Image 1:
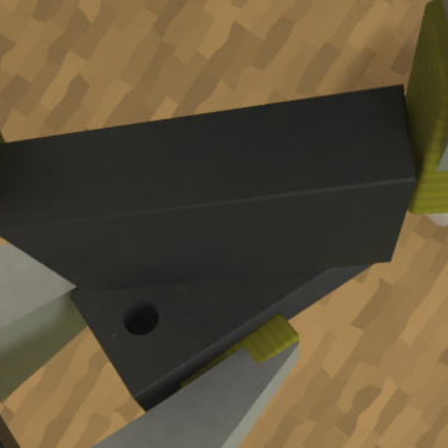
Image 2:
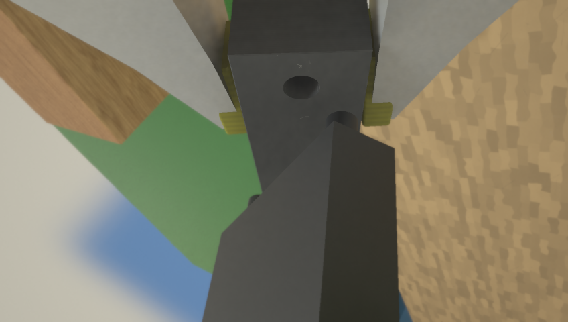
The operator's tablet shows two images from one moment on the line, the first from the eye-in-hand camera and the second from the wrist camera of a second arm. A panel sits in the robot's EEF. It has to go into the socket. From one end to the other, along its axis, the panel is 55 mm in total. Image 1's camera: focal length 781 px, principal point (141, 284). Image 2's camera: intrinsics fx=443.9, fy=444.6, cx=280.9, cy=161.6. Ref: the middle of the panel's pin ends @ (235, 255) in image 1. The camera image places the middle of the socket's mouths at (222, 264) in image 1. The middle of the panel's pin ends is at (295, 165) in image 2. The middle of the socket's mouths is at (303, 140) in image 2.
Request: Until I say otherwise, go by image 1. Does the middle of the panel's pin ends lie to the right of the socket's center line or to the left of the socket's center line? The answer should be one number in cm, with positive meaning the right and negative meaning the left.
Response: 0.30
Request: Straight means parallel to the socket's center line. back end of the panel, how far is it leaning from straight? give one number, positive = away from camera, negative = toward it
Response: -8°
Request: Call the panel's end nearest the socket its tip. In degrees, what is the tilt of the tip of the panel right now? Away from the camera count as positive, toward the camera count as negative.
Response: +8°
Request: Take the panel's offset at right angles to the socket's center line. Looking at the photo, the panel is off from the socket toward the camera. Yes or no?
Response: Yes
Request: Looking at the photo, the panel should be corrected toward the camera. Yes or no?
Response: No
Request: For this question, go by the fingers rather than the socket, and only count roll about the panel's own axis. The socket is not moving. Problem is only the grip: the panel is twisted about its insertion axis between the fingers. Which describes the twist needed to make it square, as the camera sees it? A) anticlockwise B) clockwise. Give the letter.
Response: B
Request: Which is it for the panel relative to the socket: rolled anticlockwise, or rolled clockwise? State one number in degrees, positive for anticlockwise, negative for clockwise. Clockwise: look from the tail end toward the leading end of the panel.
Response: -30
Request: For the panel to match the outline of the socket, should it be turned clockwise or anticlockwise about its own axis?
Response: anticlockwise
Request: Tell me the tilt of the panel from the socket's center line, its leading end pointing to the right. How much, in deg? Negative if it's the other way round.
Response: 4
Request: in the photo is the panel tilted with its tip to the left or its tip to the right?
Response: right
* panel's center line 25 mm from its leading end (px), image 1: (218, 221)
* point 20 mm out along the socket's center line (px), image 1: (213, 225)
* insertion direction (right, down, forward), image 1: [0.18, 0.35, 0.92]
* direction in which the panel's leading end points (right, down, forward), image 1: [0.23, 0.20, 0.95]
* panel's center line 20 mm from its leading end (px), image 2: (286, 238)
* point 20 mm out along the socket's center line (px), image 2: (304, 215)
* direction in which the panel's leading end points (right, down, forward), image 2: [0.12, -0.81, 0.57]
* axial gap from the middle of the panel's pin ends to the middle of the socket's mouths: 0.57 cm
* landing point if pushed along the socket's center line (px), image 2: (295, 145)
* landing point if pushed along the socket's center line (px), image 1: (237, 266)
